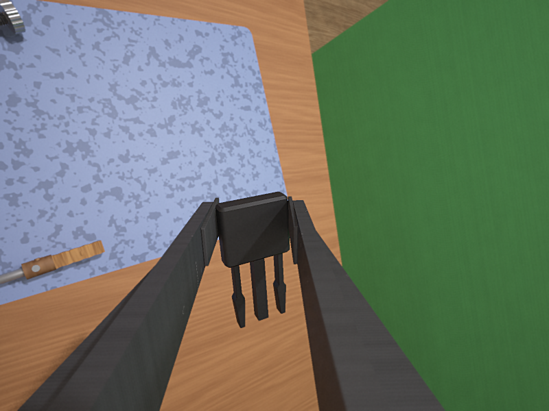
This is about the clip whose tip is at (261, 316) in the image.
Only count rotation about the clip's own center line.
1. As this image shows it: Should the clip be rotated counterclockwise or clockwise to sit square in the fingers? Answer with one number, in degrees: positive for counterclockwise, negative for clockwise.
-24.1
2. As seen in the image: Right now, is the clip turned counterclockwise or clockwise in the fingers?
counterclockwise
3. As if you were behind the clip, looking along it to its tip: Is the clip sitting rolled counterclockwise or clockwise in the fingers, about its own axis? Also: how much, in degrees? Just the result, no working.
counterclockwise, 24.1 degrees
